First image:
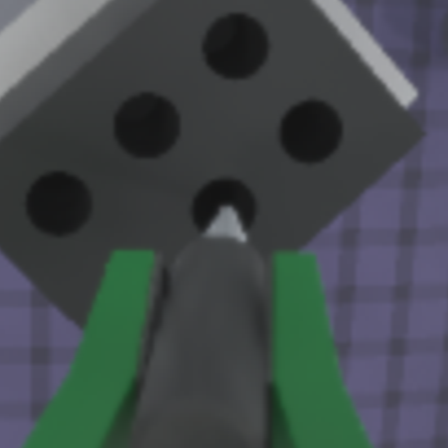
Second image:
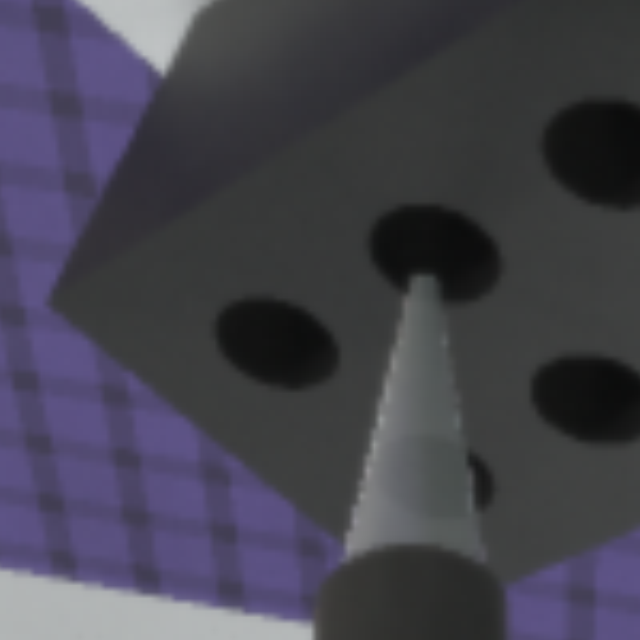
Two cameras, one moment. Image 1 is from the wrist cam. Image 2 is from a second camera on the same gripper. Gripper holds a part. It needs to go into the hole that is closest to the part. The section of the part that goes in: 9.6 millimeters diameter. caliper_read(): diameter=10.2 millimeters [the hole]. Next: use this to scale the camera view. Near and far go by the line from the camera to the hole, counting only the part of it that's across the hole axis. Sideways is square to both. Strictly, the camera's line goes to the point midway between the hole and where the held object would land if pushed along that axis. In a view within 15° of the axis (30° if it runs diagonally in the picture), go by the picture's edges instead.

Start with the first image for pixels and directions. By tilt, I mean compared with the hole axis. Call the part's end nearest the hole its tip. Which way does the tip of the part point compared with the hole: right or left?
Right
